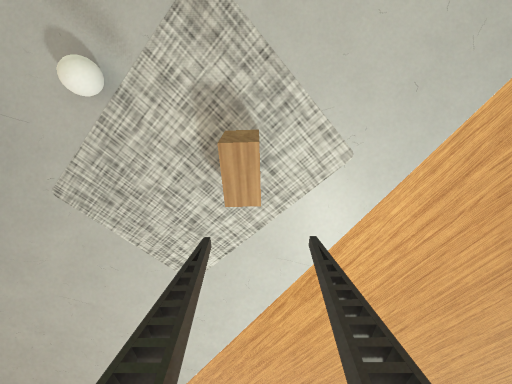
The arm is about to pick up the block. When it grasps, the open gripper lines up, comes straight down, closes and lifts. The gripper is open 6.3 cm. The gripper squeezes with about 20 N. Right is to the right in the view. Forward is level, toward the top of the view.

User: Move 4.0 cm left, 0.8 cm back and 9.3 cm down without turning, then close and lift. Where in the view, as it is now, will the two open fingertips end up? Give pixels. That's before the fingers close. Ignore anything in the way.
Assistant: (190, 187) and (251, 186)

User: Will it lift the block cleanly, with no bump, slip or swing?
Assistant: No

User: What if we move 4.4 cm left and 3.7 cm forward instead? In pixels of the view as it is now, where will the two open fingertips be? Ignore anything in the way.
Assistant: (127, 190) and (238, 188)

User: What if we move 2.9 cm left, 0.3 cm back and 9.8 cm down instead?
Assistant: (201, 180) and (261, 179)

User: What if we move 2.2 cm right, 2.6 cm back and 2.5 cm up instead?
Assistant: (244, 303) and (350, 303)

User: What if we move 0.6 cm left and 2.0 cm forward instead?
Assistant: (197, 216) and (302, 215)

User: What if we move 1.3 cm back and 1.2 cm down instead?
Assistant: (215, 243) and (303, 243)

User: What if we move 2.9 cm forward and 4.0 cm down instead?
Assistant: (217, 175) and (302, 173)

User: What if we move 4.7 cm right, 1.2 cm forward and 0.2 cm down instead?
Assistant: (285, 225) and (386, 224)

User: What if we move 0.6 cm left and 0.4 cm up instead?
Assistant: (200, 245) and (301, 244)
